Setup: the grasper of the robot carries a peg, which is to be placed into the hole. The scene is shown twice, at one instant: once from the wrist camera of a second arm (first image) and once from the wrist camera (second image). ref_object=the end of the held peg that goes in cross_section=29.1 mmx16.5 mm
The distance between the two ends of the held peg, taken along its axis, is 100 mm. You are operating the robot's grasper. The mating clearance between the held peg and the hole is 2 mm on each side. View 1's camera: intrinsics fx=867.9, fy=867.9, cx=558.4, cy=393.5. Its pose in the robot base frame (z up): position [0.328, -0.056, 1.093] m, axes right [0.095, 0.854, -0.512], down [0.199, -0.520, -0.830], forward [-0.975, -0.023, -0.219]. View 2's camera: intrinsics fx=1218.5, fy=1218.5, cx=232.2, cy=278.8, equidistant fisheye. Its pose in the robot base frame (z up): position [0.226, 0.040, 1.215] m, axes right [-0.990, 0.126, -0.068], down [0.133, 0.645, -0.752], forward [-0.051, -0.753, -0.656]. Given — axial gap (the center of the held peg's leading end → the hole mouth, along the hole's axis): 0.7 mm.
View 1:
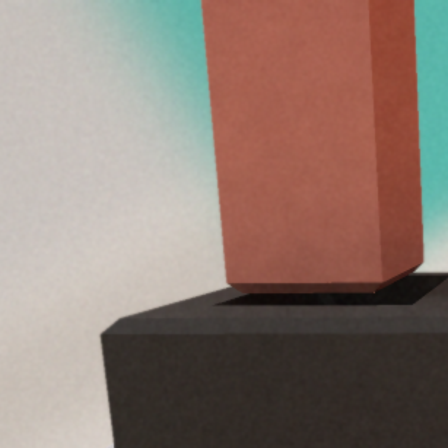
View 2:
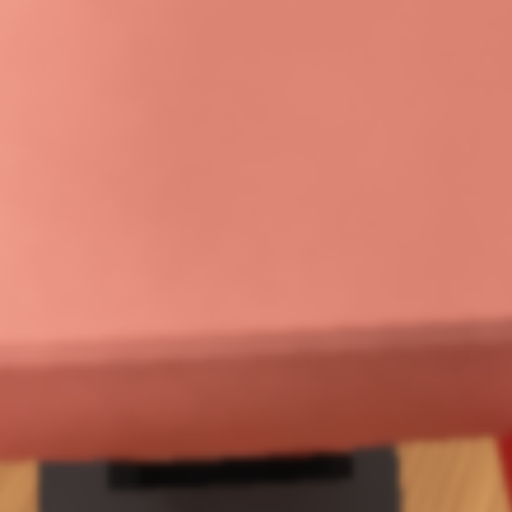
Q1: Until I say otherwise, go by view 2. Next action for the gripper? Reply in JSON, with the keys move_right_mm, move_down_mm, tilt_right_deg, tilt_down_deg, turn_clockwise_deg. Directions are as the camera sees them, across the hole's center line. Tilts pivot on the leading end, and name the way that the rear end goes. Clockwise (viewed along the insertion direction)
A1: {"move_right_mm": -1.7, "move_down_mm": 1.8, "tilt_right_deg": 0, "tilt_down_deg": 0, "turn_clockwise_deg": 0}
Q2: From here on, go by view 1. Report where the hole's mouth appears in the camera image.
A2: [349, 288]
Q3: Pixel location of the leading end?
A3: [339, 280]
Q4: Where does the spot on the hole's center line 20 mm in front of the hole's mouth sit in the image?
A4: [339, 114]
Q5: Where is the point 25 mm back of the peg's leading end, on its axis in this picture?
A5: [326, 64]
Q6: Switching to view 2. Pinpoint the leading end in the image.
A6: [239, 398]
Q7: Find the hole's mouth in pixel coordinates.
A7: [227, 411]
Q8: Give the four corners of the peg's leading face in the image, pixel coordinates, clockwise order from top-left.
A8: [140, 353], [334, 343], [341, 443], [143, 453]
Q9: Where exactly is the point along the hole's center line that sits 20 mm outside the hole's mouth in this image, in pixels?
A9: [223, 376]
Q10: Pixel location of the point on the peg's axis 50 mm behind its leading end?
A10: [233, 282]
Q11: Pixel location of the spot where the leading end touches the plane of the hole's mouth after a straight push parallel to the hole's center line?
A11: [240, 399]
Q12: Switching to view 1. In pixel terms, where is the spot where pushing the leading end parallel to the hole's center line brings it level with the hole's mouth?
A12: [339, 286]
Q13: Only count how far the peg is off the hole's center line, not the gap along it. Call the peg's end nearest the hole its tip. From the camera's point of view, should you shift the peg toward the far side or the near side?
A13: The near side
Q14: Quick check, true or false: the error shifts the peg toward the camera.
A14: False
